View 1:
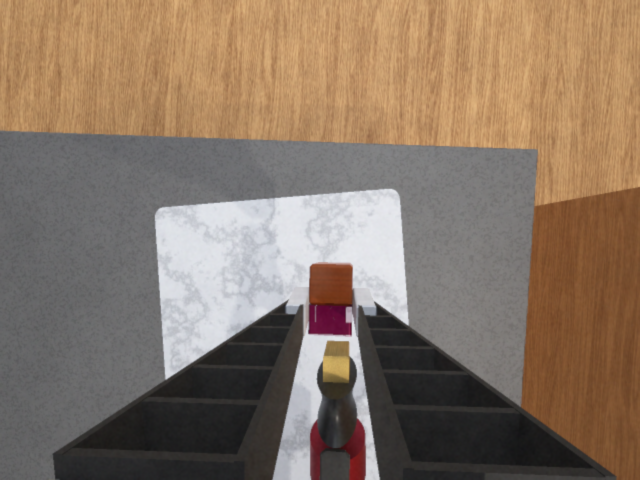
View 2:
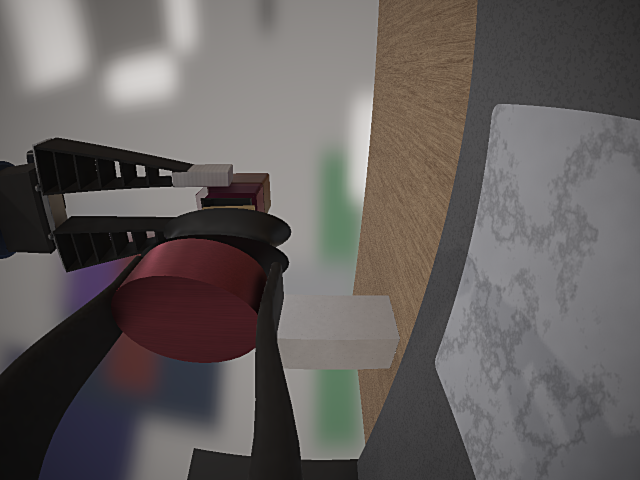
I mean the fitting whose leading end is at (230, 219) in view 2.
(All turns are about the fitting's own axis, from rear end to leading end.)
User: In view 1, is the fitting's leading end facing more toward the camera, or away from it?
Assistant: Toward

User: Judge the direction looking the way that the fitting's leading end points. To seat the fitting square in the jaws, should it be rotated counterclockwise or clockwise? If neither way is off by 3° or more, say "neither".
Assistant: neither
